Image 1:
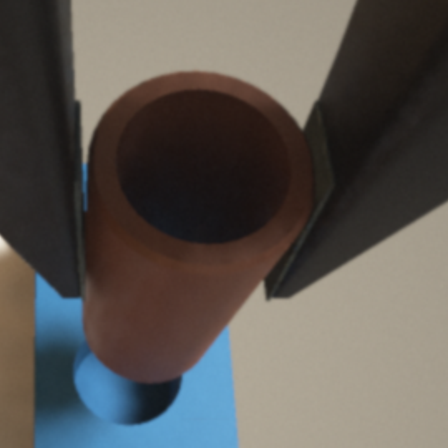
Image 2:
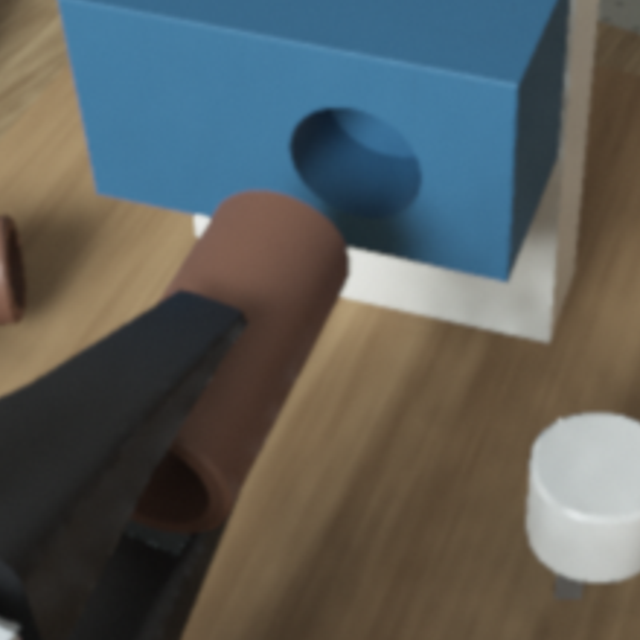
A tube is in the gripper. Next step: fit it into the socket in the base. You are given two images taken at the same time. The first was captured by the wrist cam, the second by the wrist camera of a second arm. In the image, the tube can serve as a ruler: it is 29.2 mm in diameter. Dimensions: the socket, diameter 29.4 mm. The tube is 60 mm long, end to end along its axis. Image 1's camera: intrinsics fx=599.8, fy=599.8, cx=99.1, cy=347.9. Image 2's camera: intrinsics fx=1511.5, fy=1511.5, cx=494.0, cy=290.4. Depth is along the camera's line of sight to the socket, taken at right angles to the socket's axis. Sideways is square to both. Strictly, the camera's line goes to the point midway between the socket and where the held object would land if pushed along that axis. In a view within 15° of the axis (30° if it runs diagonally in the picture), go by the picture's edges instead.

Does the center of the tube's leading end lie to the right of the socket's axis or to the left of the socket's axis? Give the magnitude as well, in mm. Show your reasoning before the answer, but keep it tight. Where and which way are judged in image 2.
Tip at (280, 248), socket at (355, 164)
Gap along the axis ≈ 31.1 mm
Pushed straight in, it lands at (335, 153)
Its miss has a component of 23.0 px to the left
Scale that way ≈ 4.79 px/mm
Offset = 23.0 / 4.79 = 4.8 mm
Answer: left, 4.8 mm
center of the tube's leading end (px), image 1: (148, 318)
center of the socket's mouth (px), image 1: (128, 371)
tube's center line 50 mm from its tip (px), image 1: (188, 205)
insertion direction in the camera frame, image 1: [-0.04, 0.27, 0.96]
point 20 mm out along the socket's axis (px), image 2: (322, 224)
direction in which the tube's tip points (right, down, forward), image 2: [0.27, -0.67, 0.69]
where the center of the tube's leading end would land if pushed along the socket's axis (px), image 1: (134, 355)
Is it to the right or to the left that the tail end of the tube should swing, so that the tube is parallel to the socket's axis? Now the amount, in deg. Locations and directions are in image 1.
0 degrees
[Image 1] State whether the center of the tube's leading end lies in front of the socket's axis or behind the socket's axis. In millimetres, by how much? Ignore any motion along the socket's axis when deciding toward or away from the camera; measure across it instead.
behind, 4.8 mm
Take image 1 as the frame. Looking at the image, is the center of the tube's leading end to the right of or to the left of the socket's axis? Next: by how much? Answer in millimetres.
right, 0.2 mm
